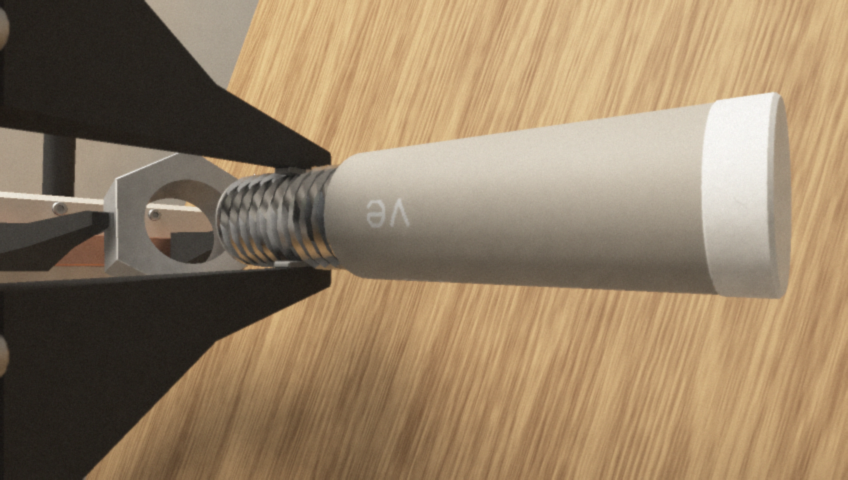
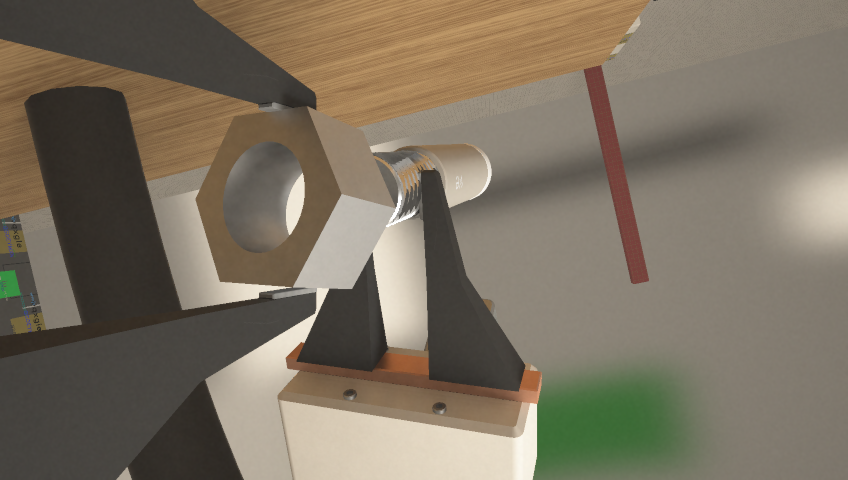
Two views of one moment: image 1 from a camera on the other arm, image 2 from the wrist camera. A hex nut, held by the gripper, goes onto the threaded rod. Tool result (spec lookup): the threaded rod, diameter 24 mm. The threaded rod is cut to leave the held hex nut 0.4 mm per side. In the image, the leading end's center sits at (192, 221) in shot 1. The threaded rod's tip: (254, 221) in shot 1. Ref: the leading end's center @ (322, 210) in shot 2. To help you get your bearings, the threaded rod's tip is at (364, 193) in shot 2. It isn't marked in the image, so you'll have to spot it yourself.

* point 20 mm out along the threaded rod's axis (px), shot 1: (210, 223)
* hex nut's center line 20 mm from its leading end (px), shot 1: (174, 236)
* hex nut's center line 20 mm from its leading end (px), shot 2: (263, 197)
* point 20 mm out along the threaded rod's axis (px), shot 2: (332, 200)
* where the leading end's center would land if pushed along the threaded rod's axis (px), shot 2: (367, 199)
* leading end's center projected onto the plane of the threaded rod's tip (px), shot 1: (248, 218)
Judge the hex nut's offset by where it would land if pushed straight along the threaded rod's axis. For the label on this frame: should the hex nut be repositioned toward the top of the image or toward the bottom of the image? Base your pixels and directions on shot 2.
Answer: Top
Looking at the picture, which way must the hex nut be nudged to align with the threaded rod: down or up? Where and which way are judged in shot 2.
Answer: Up
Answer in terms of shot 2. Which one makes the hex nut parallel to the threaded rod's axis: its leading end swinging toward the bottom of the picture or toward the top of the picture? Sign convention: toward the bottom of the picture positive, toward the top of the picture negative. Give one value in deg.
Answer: -17
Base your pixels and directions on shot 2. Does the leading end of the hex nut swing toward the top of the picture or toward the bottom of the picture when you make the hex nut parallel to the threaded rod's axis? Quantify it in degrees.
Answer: up, 17 degrees
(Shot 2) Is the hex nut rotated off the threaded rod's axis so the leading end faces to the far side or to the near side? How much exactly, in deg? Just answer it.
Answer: near side, 8 degrees
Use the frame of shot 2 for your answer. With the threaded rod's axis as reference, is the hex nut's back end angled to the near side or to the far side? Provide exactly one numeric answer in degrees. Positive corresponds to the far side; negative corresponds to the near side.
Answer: 8
